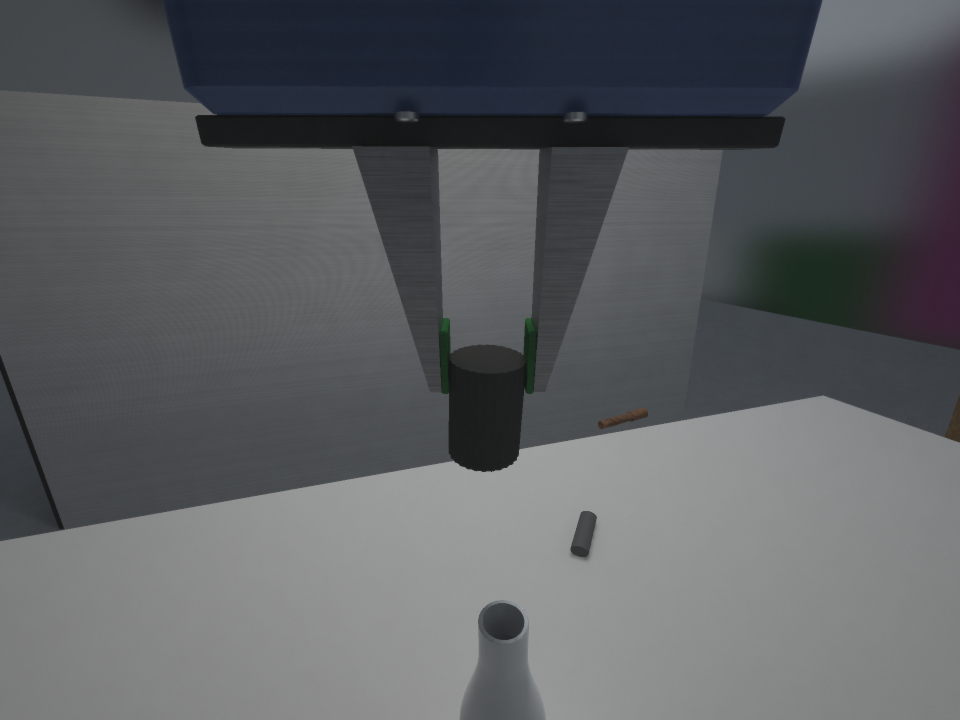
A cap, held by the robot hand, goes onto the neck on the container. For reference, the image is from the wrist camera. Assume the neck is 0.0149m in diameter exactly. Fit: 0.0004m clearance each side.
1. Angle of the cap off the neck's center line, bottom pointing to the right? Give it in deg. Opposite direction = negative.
-3
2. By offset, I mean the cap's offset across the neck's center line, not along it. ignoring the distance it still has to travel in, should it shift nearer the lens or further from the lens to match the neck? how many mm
nearer the lens, 21.2 mm
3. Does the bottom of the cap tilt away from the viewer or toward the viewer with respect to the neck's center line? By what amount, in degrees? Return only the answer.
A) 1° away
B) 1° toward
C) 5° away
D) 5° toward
C
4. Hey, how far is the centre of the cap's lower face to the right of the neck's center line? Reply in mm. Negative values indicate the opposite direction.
-5.9
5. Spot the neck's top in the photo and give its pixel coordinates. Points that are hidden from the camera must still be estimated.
(503, 620)
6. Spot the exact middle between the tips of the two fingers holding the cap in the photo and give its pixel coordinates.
(487, 385)
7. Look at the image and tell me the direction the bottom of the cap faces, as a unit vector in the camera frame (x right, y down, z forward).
[-0.04, 0.92, 0.38]
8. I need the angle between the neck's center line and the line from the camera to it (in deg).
41°
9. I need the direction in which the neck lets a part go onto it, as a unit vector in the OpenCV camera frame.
[0.01, 0.95, 0.30]
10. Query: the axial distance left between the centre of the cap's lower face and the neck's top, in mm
44.1 mm
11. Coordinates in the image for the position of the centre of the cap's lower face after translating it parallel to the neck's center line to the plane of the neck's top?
(484, 565)
